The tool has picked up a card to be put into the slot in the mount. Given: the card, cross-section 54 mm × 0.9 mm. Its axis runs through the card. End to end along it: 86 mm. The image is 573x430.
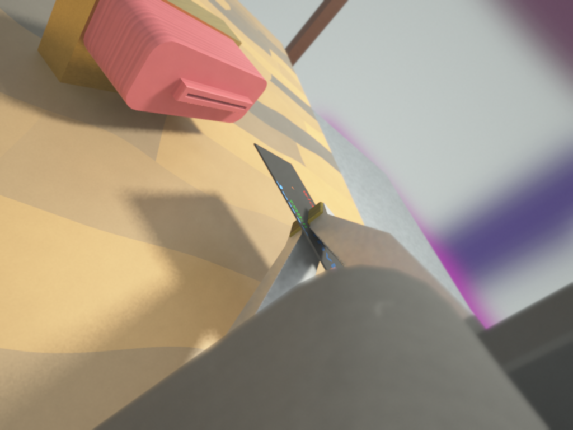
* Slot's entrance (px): (220, 102)
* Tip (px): (275, 155)
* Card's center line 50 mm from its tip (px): (321, 234)
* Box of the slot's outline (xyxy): [186, 93, 246, 109]
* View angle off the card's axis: 68°
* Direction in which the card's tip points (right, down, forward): [-0.48, -0.85, 0.19]
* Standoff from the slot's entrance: 47.7 mm
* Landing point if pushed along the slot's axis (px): (224, 91)
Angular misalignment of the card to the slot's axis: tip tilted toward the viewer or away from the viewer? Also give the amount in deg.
Away, 4°
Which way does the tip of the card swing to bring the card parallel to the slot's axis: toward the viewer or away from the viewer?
Toward
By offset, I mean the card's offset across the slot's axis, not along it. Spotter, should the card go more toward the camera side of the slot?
No
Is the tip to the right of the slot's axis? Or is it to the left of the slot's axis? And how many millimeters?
Right, 5.8 mm
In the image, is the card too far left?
No
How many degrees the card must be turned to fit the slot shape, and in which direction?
12° counterclockwise
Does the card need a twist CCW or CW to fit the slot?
It needs a 12° twist CCW.
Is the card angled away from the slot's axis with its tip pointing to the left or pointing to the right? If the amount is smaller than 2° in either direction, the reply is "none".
Right
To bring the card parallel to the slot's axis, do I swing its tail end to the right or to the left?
Right
